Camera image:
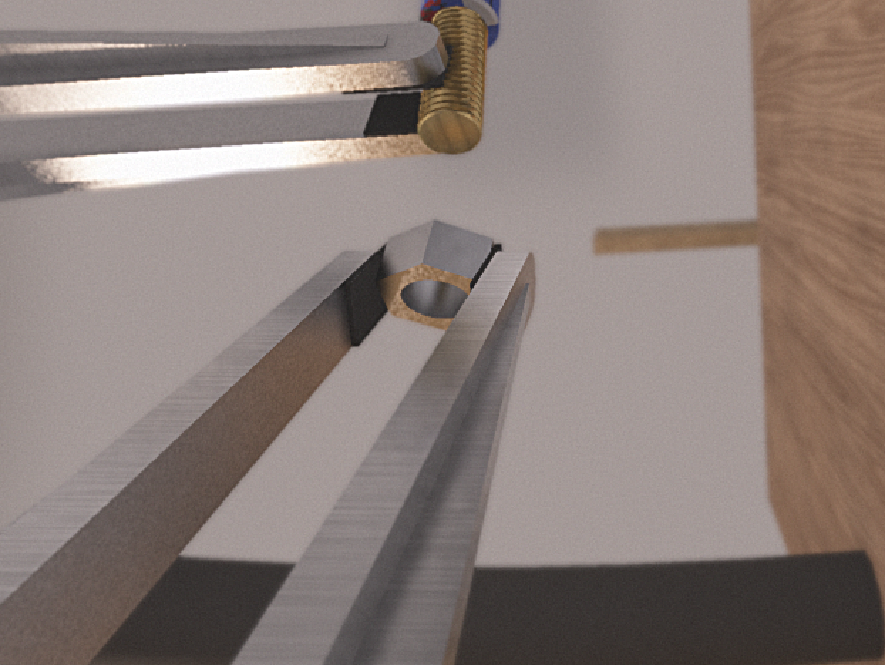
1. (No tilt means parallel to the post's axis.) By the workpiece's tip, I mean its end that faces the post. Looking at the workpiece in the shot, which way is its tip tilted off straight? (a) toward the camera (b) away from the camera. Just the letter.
a
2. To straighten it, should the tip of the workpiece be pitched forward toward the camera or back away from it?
The tip should be pitched back away from the camera.
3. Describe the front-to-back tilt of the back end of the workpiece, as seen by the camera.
Leaning away from the camera
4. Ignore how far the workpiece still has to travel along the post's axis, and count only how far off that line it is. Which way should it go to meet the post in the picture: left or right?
Left
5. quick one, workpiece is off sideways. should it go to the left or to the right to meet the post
to the left
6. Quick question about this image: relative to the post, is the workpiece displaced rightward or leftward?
It's displaced rightward.
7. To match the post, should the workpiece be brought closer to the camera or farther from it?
Closer
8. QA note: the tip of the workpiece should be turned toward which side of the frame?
Left
